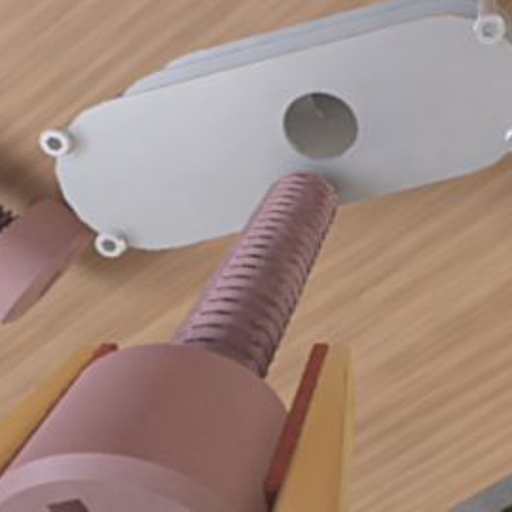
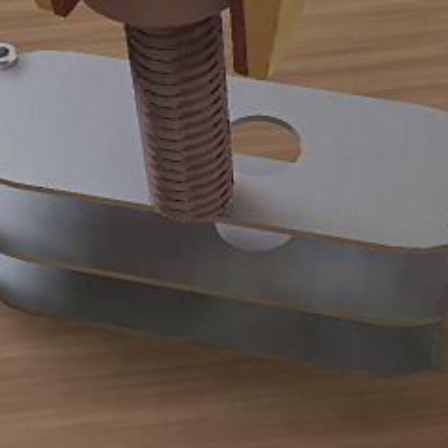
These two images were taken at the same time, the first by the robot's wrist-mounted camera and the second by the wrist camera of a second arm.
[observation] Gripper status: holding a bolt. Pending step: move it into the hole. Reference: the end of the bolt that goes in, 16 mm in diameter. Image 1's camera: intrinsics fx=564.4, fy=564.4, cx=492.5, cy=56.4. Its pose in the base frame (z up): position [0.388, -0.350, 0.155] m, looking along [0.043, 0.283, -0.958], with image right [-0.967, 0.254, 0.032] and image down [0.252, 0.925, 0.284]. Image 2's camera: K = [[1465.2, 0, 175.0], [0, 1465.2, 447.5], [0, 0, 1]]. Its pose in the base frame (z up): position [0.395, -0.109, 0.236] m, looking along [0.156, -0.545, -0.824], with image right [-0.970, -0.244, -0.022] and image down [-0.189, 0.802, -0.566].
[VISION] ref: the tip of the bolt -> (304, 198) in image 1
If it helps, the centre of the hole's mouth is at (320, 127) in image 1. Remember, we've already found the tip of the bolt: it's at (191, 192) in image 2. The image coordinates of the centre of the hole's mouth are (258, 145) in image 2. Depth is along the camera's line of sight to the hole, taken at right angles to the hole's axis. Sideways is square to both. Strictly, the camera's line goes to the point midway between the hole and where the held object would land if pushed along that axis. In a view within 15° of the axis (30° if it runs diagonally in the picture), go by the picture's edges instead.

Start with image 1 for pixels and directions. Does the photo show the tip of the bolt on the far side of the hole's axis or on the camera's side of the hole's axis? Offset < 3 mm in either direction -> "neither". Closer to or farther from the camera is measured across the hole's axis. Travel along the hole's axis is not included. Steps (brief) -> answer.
Image 1: tip at (304, 198), hole at (320, 127)
Image 2: tip at (191, 192), hole at (258, 145)
Let g be the gap along the axis, d the offset away from image 1's camera, and s the offset to the right in image 1
s ≈ 4.9 mm
In image 1 it looks 15.5 mm out along the axis: 0.46 g + 0.88 d - 0.04 s = 15.5
In image 2 it looks -8.8 mm out along the axis: 0.72 g - 0.37 d - 0.58 s = -8.8
Solving: g = 0.7 mm, d = 17.5 mm
Answer: far side

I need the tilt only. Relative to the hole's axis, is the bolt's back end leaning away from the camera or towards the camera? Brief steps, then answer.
If it were straight, the bolt would be seen about 34° from end-on
It's seen about 39° from end-on
Its back end leans 39 - 34 = 5° away from the camera, so its tip points towards the camera
Answer: away
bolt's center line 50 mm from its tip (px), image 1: (195, 402)
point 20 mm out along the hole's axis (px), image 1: (292, 170)
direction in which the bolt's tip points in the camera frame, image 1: [0.00, -0.35, 0.94]
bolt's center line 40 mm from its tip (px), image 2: (173, 25)
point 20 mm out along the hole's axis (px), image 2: (261, 62)
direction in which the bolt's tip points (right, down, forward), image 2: [0.08, 0.52, 0.85]
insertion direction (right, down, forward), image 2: [0.02, 0.57, 0.82]
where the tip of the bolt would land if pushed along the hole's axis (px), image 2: (191, 194)
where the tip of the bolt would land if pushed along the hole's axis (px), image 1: (304, 197)
